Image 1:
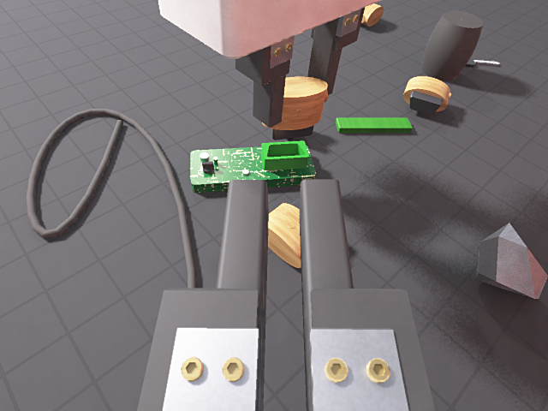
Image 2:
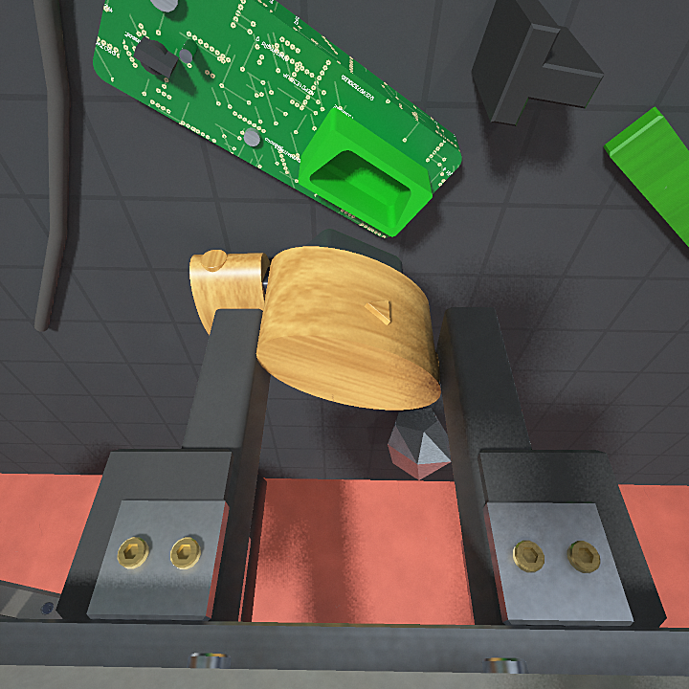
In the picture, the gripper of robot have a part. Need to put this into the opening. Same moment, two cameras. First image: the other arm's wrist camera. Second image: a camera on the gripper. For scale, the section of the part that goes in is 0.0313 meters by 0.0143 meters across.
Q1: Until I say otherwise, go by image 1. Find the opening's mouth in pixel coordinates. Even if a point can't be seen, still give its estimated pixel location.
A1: (285,149)
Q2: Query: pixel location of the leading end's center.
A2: (290,132)
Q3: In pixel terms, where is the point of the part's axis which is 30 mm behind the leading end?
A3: (294,97)
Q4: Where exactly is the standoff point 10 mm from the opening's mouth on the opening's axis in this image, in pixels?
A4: (286,140)
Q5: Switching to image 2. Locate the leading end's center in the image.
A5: (353,260)
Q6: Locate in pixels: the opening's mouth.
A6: (366,188)
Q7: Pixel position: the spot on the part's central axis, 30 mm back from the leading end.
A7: (353,346)
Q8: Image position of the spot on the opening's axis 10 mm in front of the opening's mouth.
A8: (366,209)
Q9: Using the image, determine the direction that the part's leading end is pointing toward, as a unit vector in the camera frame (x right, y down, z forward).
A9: [0.01, -0.79, 0.62]
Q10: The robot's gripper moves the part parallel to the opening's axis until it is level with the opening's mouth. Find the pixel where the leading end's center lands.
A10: (353,206)
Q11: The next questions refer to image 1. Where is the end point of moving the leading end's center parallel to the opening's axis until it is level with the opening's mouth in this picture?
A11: (287,155)
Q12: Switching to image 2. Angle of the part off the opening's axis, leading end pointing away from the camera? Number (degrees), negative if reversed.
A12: 0
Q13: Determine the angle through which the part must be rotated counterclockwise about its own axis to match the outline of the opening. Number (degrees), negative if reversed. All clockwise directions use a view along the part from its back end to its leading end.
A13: -6
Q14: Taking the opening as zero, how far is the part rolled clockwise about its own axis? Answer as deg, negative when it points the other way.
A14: -6
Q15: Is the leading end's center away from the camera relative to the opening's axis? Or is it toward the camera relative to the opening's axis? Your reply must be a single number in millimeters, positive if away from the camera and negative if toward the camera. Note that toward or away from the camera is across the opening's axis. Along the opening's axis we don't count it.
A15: 6
